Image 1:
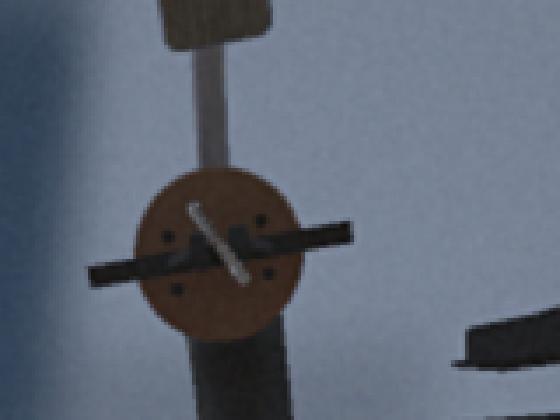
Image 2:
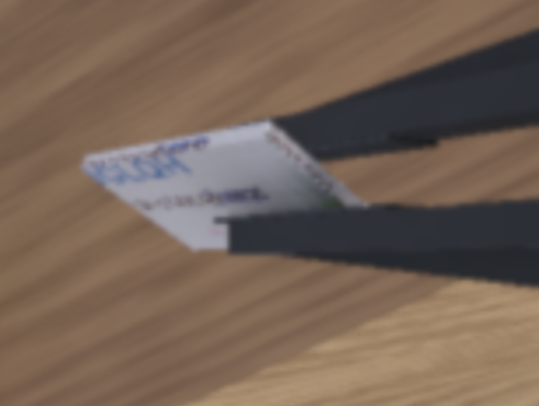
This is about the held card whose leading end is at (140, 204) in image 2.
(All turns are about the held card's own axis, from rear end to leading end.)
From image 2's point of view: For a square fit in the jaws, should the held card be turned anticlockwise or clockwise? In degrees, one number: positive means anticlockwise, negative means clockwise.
27
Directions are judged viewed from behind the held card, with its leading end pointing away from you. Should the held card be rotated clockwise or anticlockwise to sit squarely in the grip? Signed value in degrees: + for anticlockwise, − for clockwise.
27
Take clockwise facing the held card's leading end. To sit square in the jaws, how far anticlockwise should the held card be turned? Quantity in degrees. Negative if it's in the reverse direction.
-27
